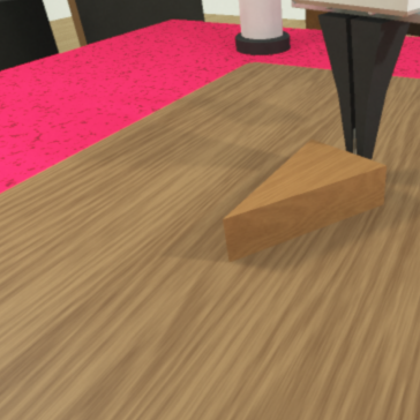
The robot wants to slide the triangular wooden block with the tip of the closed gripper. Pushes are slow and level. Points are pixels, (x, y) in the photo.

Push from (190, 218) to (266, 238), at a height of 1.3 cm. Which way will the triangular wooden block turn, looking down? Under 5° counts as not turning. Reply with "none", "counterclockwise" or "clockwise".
counterclockwise
